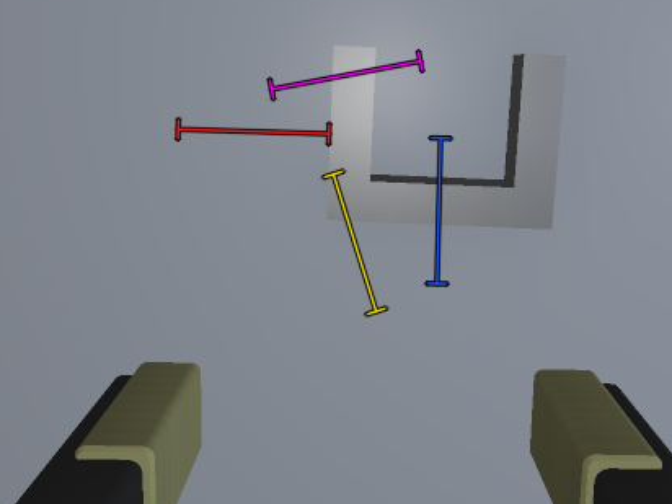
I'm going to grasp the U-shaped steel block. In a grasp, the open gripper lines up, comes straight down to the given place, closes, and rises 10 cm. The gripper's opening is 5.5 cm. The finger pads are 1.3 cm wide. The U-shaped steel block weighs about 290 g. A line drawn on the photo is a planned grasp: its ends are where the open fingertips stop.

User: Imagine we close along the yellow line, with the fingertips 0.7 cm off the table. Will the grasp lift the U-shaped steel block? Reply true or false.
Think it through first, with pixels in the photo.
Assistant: Open fingertips: (333, 174) and (376, 311)
Way in: a finger hits the U-shaped steel block at (349, 171).
Answer: false
